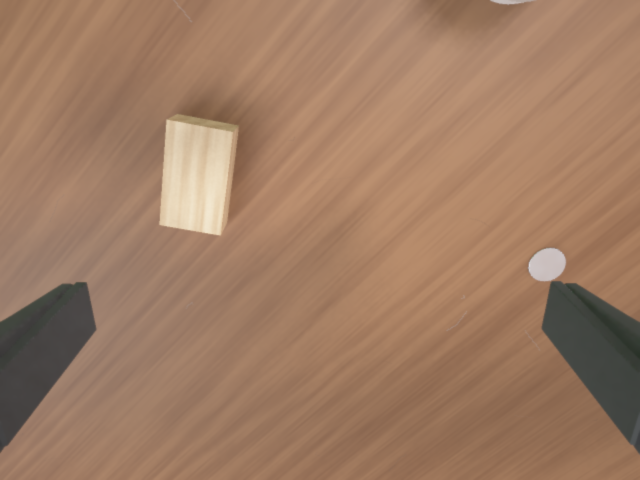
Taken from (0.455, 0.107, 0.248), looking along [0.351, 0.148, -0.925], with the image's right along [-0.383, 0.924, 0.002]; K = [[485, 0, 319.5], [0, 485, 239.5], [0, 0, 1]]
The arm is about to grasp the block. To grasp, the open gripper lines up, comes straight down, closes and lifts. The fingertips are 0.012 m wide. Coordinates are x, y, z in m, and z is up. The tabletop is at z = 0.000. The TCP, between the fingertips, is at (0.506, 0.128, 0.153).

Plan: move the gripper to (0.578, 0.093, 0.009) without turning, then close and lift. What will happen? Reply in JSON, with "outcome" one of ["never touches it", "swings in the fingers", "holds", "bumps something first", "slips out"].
{"outcome": "never touches it"}

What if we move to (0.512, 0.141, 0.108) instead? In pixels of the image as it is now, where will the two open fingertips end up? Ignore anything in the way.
(187, 264) and (505, 264)

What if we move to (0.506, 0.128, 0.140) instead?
(116, 278) and (521, 277)

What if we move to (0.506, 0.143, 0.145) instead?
(169, 310) and (584, 309)

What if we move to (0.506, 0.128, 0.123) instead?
(138, 251) and (499, 251)

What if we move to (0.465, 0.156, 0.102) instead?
(288, 140) and (625, 139)

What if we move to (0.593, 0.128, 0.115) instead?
(85, 448) and (366, 448)

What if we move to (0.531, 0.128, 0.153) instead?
(69, 391) and (486, 390)
